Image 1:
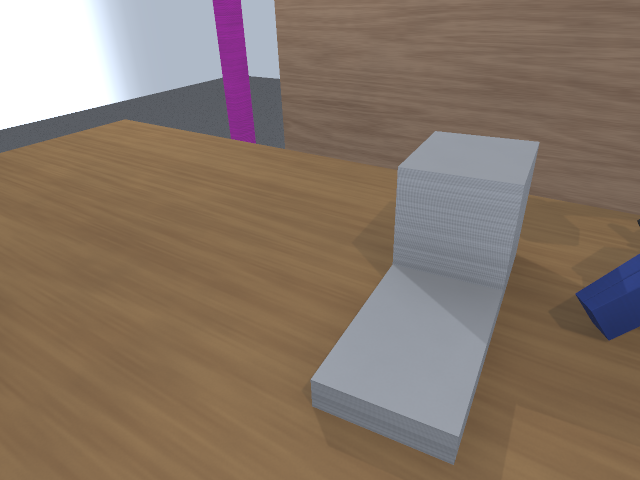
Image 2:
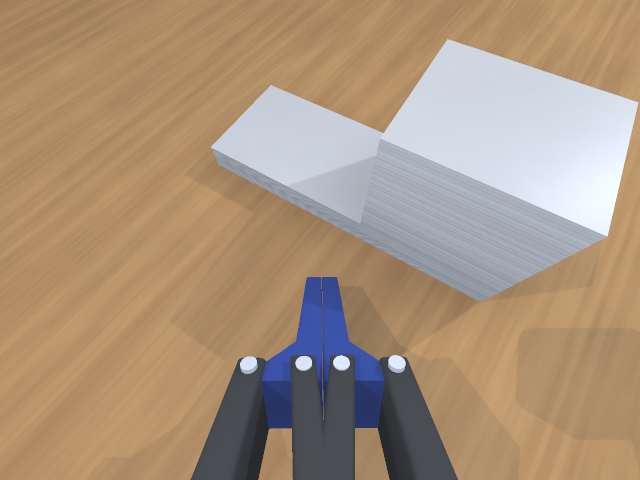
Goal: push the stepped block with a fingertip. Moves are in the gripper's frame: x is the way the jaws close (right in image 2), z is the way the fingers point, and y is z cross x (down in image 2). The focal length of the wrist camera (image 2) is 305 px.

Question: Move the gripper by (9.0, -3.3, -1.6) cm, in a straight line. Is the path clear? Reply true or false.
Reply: false

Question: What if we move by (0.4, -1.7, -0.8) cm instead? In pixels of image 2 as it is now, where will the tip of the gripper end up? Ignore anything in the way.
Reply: (331, 276)
